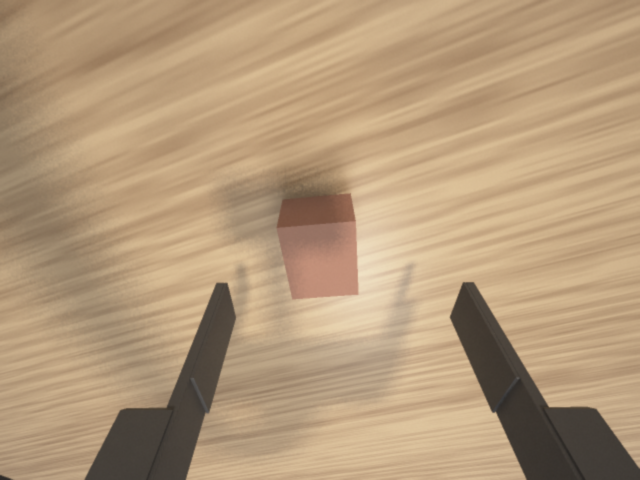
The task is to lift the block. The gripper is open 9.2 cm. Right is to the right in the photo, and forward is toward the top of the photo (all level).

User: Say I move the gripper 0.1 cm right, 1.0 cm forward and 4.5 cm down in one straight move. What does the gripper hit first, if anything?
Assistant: Nothing

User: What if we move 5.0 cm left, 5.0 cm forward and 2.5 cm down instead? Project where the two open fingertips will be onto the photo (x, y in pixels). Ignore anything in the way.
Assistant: [95, 162] and [334, 161]

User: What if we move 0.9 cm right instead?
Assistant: [253, 300] and [476, 300]

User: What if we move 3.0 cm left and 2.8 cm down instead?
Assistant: [184, 258] and [373, 257]

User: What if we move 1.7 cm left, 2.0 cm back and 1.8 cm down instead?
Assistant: [214, 301] and [398, 301]
